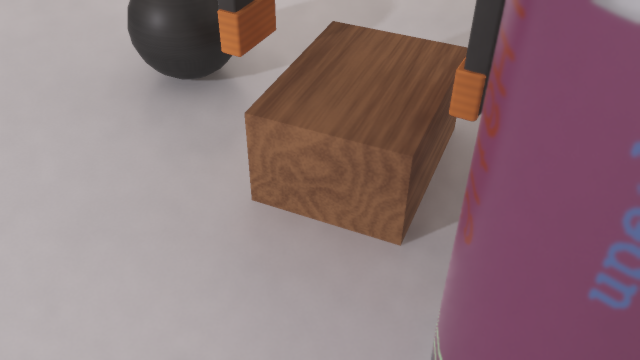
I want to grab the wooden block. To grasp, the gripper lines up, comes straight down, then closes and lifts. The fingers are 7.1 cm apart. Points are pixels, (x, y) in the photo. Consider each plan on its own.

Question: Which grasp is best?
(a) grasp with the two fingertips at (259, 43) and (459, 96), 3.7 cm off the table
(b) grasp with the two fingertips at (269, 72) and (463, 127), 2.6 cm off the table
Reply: (b)

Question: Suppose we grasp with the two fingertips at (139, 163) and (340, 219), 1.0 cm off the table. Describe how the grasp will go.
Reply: A finger hits the wooden block on the way in.

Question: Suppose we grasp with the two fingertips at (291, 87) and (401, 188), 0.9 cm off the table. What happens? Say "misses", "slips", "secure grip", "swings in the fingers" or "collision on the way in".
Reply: collision on the way in

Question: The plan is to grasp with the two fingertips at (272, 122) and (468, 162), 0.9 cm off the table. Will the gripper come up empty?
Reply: No.

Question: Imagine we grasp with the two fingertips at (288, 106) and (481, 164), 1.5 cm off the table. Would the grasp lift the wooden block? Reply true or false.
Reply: true

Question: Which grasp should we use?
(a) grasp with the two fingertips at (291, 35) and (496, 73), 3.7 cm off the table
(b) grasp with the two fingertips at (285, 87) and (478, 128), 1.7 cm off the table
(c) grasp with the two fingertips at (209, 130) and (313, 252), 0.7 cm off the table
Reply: (b)
